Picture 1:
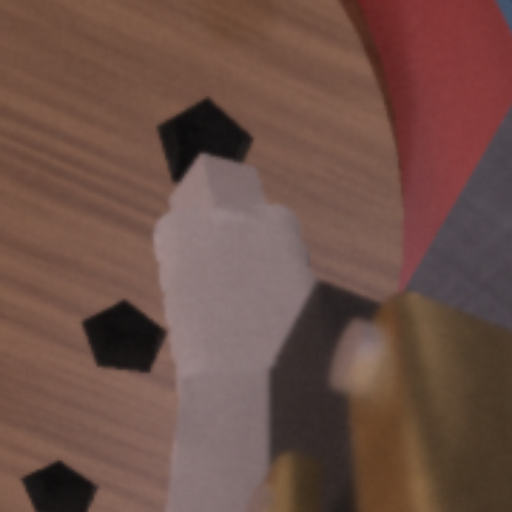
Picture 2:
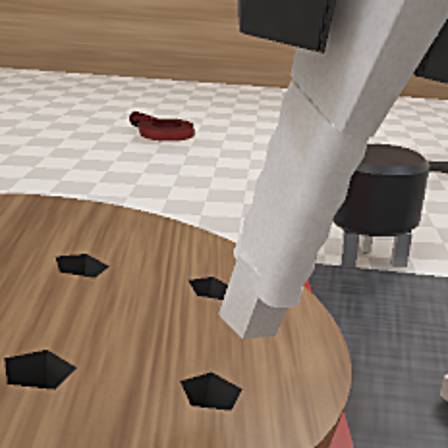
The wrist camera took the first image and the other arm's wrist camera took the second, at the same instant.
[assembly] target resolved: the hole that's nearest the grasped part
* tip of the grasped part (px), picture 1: (216, 194)
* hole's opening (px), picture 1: (204, 147)
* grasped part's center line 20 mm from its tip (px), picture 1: (237, 279)
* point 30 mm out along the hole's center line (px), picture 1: (182, 260)
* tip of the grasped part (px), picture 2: (248, 321)
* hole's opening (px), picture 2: (211, 391)
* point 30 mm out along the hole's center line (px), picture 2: (240, 259)
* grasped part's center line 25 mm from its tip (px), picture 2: (292, 206)
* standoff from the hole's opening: 19 mm
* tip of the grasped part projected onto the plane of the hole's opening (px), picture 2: (230, 399)
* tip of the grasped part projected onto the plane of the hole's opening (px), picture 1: (227, 128)
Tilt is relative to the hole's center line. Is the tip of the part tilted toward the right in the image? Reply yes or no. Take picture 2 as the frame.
no
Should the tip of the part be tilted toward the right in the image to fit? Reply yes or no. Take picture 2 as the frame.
yes
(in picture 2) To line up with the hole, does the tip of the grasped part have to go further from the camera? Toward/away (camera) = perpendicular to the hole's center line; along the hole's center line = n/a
yes
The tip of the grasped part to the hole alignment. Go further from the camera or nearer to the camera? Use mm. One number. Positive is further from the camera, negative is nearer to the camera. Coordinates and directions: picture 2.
1
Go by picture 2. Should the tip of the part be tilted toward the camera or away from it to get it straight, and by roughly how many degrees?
Toward the camera, 9.5°
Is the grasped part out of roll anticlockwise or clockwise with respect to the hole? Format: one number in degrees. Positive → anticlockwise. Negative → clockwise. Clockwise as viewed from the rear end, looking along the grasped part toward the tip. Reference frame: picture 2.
22.9
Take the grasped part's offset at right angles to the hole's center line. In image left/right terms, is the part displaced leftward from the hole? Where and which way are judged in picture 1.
No
